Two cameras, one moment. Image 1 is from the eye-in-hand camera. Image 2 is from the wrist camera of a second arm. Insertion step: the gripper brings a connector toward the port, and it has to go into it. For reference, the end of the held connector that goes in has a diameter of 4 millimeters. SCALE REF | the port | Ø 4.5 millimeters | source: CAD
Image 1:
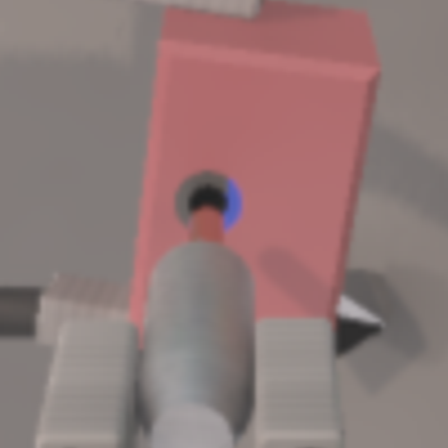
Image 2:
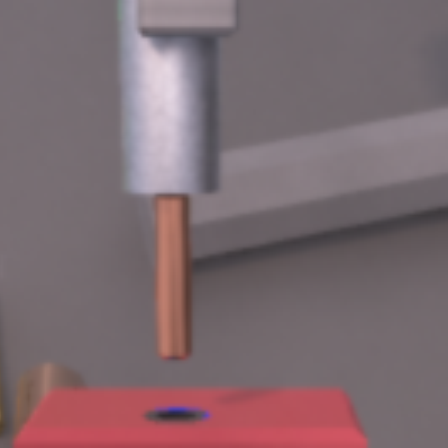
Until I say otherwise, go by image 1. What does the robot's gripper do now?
It's lined up and straight, so push it straight in.
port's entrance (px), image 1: [208, 203]
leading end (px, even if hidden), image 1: [207, 223]
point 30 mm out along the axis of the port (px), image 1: [202, 313]
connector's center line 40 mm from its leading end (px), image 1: [194, 390]
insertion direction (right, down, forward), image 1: [0.02, -0.47, 0.88]
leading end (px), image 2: [174, 358]
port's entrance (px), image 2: [176, 415]
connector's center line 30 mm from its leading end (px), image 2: [170, 70]
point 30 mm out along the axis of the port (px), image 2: [171, 137]
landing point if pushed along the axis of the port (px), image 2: [175, 415]
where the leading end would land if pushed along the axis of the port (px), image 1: [208, 202]
